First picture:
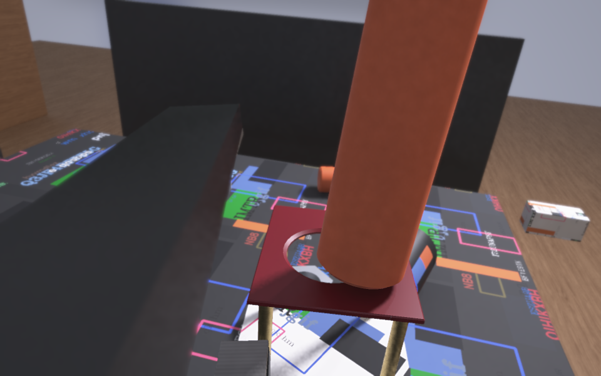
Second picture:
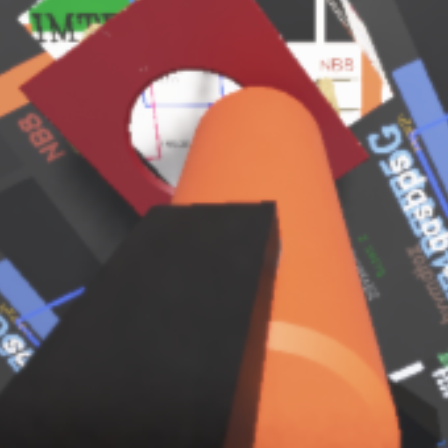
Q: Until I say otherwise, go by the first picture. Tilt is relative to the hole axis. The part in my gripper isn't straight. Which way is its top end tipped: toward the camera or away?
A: Away from the camera.
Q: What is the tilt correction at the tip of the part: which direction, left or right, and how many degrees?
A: Right, 4°
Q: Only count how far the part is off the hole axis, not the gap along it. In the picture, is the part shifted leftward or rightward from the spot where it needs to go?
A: It's shifted rightward.
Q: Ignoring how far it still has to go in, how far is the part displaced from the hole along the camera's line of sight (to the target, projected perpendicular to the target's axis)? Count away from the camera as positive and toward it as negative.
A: -9.1 mm
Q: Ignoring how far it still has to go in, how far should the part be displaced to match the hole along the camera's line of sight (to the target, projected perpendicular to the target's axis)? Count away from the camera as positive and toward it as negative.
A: +9.1 mm
